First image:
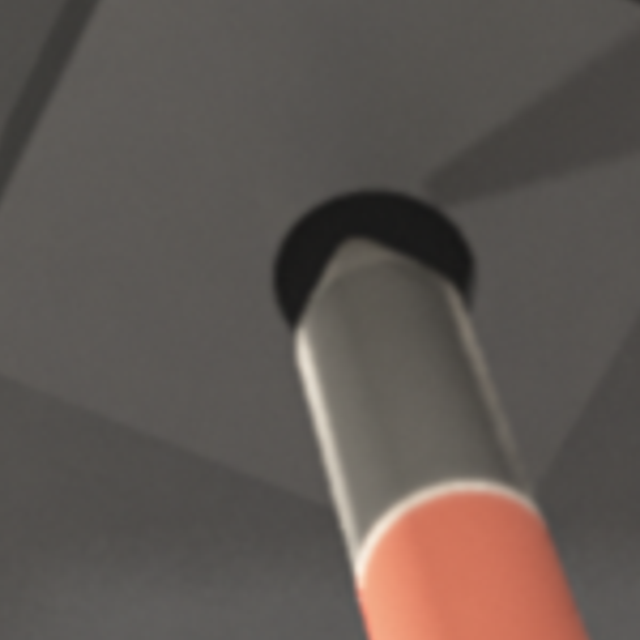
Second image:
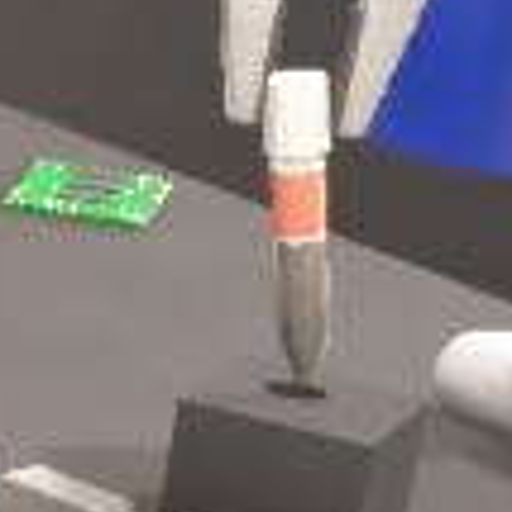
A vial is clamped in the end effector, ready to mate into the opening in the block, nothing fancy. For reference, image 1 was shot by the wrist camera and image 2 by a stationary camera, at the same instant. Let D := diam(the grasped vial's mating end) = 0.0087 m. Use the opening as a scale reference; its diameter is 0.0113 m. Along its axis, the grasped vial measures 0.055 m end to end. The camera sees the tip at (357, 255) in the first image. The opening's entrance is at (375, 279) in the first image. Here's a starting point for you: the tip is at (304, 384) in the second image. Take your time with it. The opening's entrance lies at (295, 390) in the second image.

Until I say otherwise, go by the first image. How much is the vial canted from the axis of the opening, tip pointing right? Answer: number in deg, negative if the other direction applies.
-12.0

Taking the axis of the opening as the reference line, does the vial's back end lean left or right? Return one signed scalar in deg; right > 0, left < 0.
12.0

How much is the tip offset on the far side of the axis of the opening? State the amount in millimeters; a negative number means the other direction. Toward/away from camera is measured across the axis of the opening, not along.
-2.8

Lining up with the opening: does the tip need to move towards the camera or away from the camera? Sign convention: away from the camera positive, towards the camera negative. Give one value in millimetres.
2.8
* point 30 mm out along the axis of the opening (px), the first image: (348, 635)
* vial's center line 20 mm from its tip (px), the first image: (426, 474)
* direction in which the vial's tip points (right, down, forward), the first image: [-0.24, -0.34, 0.91]
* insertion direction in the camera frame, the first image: [-0.03, -0.34, 0.94]
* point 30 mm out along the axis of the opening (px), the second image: (326, 228)
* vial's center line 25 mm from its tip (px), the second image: (300, 247)
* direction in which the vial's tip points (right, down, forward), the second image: [0.11, 0.94, 0.33]
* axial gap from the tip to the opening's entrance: 2.3 mm
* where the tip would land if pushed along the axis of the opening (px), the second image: (302, 396)
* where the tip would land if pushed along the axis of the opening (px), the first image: (358, 234)

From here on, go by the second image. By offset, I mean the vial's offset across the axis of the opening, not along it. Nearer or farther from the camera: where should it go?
farther

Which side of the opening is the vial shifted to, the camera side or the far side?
The camera side, 2.7 mm.

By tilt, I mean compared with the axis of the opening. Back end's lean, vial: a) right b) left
b

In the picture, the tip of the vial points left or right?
right
